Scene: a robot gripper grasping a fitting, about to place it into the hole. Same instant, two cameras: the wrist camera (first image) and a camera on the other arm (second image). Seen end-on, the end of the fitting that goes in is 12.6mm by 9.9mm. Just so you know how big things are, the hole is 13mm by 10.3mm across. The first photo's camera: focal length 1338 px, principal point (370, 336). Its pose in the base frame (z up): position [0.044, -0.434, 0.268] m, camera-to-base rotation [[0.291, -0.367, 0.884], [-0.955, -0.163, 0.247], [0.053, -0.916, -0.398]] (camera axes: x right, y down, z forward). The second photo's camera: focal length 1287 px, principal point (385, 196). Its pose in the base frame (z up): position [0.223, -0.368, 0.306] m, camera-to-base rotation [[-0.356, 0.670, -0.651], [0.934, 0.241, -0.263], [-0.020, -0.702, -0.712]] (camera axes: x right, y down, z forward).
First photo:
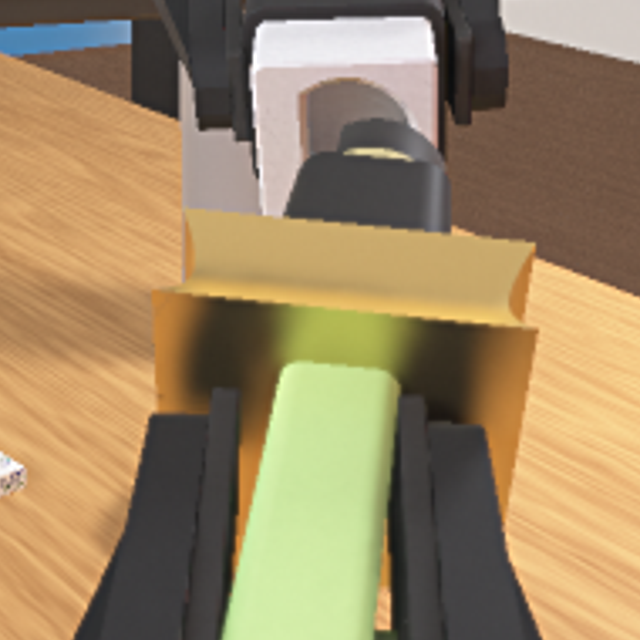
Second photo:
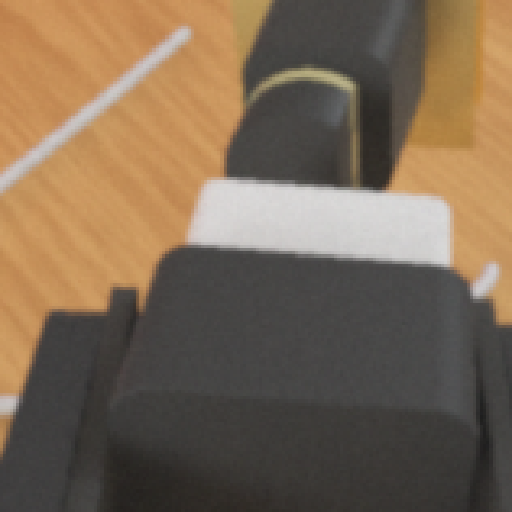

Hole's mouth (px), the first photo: (347, 145)
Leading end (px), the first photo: (379, 177)
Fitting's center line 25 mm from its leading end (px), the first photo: (353, 342)
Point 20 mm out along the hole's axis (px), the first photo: (348, 253)
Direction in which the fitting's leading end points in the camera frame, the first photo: [0.08, -0.60, 0.80]
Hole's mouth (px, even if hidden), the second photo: (321, 284)
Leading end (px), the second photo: (297, 179)
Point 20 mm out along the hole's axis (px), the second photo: (339, 146)
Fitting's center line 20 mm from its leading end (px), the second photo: (339, 70)
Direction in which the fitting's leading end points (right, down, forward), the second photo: [-0.14, 0.52, -0.84]
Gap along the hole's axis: 11 mm
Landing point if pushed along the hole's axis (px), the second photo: (283, 257)
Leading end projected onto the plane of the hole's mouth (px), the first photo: (376, 124)
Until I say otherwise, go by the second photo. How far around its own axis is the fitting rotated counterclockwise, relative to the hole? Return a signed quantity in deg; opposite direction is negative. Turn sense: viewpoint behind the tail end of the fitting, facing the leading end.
-5
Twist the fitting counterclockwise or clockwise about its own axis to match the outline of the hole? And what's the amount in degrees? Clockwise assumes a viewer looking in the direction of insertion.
5° counterclockwise
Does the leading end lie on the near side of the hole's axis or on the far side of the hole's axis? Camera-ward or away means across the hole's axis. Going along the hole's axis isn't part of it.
Near side
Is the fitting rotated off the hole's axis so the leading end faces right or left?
Left
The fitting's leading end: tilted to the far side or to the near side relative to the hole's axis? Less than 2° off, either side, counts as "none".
none
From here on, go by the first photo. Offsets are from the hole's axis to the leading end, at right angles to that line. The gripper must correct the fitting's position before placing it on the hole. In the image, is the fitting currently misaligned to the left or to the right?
To the right
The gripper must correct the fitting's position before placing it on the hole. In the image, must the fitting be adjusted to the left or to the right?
To the left
